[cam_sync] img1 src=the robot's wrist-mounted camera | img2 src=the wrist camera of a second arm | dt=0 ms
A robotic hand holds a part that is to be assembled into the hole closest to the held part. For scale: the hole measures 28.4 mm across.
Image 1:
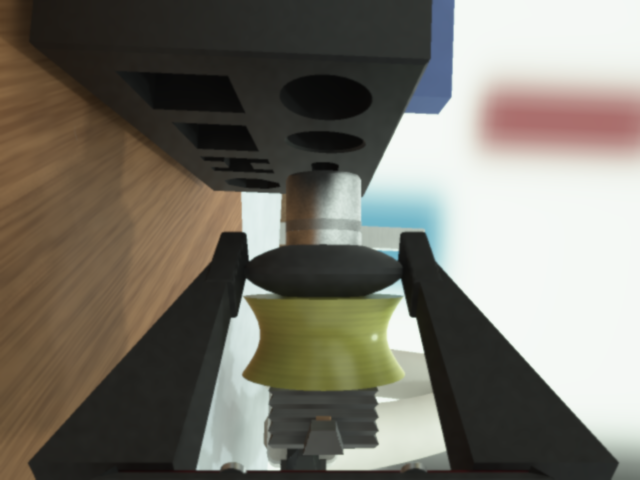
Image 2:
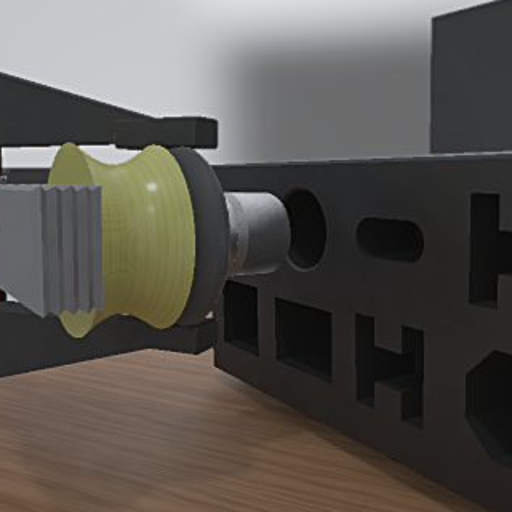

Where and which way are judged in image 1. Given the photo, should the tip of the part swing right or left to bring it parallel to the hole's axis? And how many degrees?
3° right

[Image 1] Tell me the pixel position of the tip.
(323, 177)

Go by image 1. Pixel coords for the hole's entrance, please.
(325, 143)

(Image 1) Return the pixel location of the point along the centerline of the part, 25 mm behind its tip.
(323, 245)

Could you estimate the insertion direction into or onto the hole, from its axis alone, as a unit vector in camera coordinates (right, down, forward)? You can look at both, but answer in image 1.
[0.05, -0.99, 0.09]

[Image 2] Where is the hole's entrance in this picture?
(300, 229)

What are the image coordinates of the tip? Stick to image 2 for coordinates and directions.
(268, 232)

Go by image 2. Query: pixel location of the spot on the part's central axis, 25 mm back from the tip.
(204, 235)

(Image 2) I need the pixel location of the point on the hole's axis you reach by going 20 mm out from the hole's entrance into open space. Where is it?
(252, 234)

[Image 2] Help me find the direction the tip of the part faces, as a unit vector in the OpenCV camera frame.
[0.88, -0.06, 0.46]

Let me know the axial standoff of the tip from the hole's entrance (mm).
13

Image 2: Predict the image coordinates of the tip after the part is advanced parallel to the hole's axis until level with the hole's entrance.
(299, 230)

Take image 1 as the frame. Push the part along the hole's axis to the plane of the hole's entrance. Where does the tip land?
(325, 142)

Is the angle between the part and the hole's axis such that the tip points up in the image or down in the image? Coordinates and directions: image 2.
down

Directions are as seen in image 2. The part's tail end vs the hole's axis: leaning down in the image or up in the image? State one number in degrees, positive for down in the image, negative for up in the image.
-2
